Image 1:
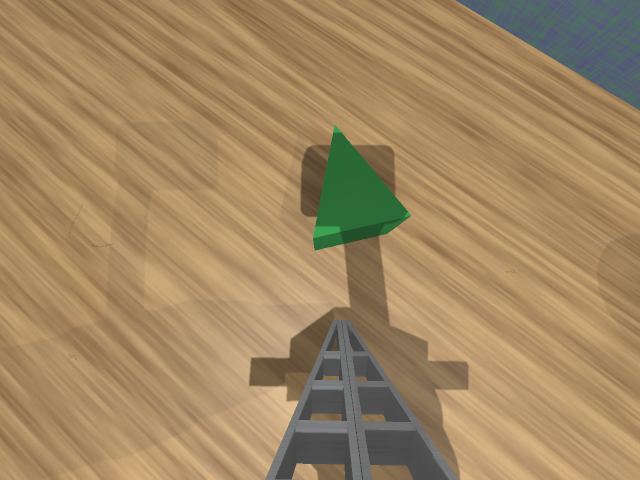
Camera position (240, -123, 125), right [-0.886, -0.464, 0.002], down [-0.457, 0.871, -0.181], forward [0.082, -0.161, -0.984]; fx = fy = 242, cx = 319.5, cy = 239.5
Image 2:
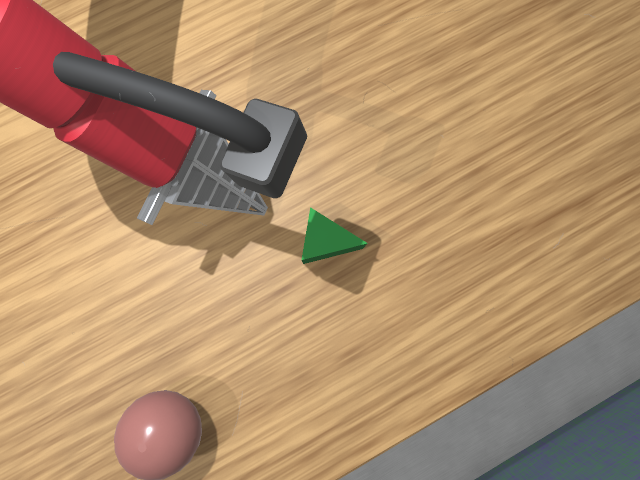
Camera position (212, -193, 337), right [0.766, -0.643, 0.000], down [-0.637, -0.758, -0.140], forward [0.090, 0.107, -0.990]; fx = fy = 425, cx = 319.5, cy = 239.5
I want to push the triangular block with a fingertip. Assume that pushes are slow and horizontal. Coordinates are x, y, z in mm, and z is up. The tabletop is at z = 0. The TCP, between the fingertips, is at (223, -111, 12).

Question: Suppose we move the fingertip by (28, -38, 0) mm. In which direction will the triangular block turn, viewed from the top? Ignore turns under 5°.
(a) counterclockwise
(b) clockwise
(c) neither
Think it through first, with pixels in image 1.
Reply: The push goes from (341, 325) to (323, 224).
In image 1, it goes mostly up.
The center of mass is at (347, 204). Projected to the push's height, it's at (346, 208).
The push's line passes left of the center of mass.
Pushing up, left of the center of mass, turns it clockwise.
Answer: b

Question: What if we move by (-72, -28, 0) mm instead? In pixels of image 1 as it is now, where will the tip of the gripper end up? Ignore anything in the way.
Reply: (515, 345)

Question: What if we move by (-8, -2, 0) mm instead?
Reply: (358, 330)

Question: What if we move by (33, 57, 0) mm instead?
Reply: (210, 411)
